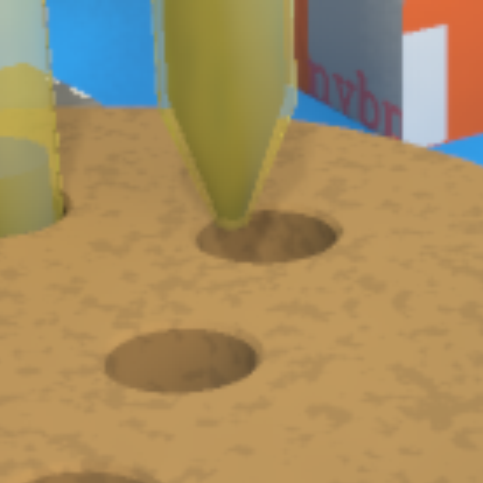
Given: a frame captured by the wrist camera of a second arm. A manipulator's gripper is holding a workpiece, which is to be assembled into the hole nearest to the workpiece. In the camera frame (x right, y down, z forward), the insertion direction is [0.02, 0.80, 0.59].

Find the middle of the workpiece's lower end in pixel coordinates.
(231, 222)
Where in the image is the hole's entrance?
(266, 232)
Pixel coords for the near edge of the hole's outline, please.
(267, 260)
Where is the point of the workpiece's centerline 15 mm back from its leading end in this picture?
(225, 71)
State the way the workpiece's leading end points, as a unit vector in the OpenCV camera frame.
[0.02, 0.80, 0.59]
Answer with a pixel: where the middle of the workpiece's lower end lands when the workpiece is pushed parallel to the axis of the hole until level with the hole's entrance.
(232, 236)
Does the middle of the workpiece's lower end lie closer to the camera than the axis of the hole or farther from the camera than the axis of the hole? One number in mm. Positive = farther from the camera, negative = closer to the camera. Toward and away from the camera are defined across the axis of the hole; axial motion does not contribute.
-0.8
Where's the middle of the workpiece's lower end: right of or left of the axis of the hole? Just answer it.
Left
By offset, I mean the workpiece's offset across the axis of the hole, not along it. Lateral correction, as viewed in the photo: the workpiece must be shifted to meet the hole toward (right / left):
Right
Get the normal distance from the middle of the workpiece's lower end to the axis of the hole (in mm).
3.4
